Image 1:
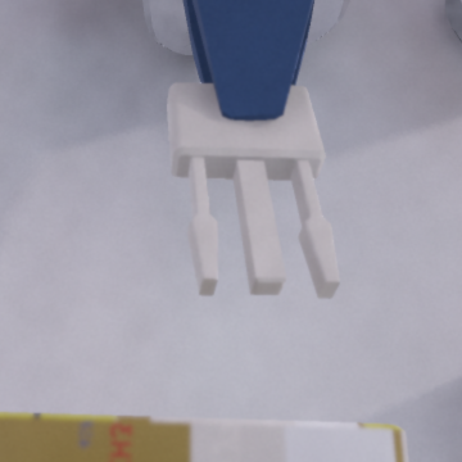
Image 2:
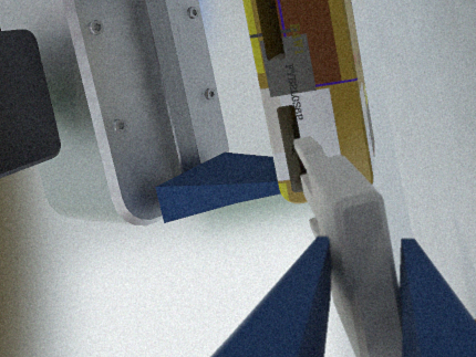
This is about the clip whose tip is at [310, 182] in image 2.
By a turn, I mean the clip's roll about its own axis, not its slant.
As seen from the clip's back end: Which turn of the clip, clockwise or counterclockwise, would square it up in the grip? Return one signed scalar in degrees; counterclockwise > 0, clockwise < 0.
-11
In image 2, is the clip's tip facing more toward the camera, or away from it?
Away
